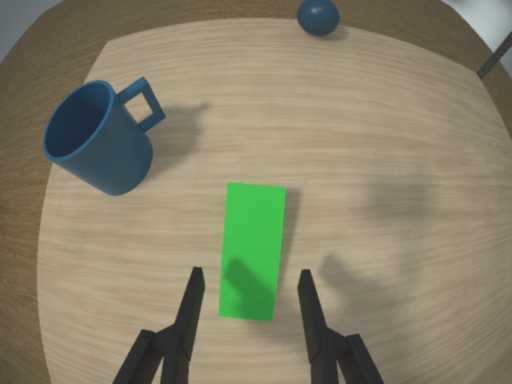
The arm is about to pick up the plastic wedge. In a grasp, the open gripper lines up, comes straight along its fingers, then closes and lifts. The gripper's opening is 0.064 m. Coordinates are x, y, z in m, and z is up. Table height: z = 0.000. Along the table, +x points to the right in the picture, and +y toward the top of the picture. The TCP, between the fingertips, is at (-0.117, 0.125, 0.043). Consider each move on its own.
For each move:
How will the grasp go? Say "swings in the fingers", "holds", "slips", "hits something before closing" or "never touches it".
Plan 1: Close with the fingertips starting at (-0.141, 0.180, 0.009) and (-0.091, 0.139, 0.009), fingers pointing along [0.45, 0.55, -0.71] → hits something before closing
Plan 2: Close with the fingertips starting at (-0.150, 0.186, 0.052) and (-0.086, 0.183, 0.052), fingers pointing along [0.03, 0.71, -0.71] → never touches it
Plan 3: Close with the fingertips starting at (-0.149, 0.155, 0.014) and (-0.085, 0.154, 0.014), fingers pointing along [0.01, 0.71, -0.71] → holds
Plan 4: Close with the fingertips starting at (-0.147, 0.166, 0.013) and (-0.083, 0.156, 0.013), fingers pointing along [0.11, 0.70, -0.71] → holds
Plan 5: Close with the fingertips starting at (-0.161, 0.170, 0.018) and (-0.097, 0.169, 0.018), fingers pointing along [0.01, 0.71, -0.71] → hits something before closing
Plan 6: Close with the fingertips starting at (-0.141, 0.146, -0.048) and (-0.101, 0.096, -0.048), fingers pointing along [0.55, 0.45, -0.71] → hits something before closing
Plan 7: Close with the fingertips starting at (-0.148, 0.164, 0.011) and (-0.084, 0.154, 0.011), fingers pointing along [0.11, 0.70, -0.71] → holds
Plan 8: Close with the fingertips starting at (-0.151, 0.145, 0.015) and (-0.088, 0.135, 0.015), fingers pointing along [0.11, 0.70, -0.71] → holds
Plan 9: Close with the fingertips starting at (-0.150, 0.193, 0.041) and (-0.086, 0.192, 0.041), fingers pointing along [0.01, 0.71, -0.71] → never touches it
